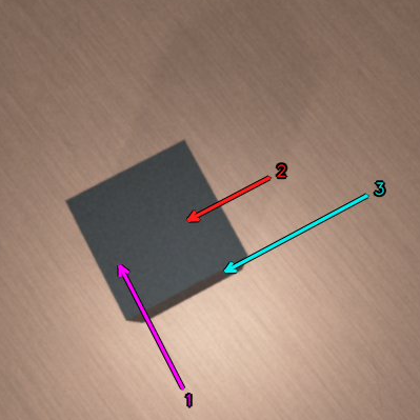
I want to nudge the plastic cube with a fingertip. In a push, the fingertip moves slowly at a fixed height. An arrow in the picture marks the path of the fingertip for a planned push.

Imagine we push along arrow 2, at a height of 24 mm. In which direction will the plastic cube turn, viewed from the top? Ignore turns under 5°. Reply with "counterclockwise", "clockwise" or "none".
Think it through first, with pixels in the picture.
The push goes from (268, 177) to (188, 219).
In the picture, it goes mostly left.
The center of mass is at (162, 238).
The push's line passes through the center of mass.
Pushing left, through the center of mass, slides it with almost no turn.
Answer: none
